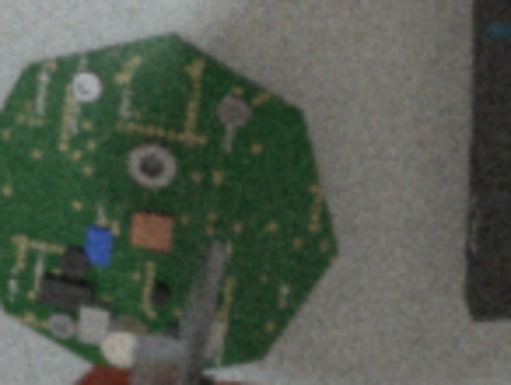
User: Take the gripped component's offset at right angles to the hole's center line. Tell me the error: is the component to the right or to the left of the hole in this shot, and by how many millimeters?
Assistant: To the right, 12 millimeters
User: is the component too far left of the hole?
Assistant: no
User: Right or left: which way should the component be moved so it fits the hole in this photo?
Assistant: left
